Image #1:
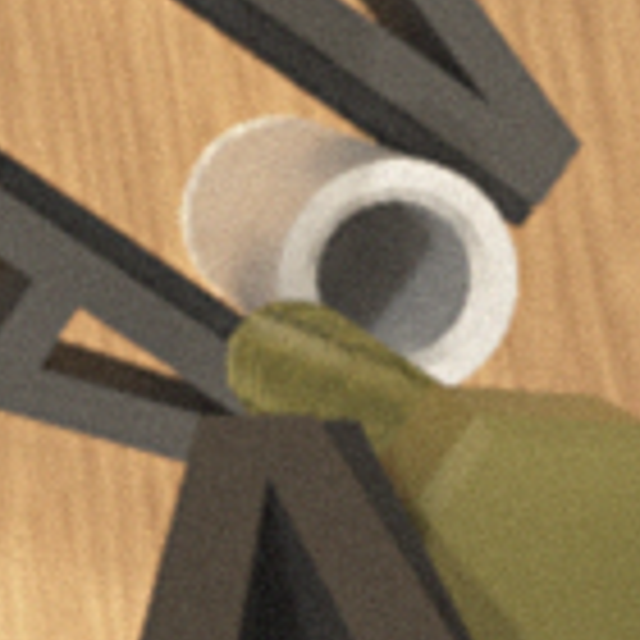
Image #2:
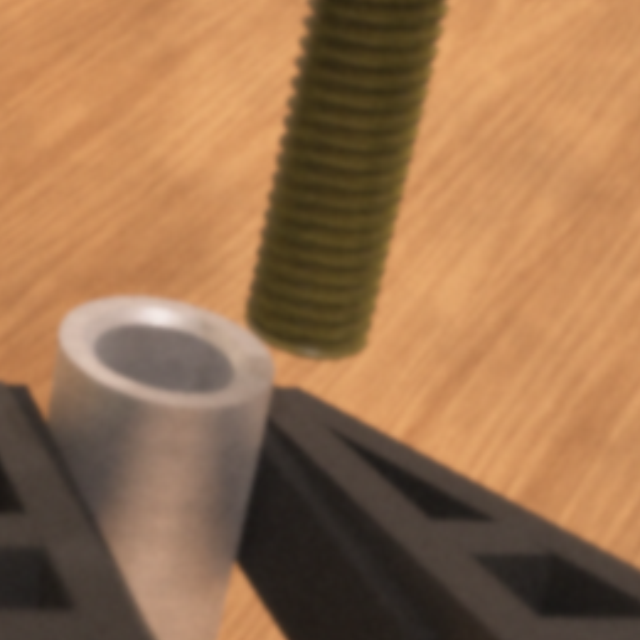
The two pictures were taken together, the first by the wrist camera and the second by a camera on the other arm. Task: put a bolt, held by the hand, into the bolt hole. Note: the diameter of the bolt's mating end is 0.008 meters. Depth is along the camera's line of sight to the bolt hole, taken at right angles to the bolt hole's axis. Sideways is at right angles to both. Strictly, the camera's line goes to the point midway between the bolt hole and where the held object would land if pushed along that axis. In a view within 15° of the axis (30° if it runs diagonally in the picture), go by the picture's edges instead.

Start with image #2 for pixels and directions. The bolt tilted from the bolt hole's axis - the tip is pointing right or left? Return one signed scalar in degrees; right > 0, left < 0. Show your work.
Tip at (303, 331)
20 mm back along its center line: (366, 50)
If it were straight, that would be at (366, 50)
The difference has a component of 0.0 px right
At about 17.94 px/mm, that's 0.0 / 17.94 = 0.0 mm
Its rear end leans asin(0.0 / 20) = 0° that way
=> 0
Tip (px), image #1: (291, 362)
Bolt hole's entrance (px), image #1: (397, 280)
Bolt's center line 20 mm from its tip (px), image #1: (380, 434)
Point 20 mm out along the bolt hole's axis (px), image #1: (500, 337)
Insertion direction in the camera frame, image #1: [-0.03, -0.04, 1.00]
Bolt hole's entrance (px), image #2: (165, 348)
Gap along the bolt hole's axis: 3.7 mm
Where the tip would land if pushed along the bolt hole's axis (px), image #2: (293, 377)
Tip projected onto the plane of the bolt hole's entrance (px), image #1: (277, 351)
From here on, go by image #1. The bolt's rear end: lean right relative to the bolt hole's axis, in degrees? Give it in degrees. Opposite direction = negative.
0
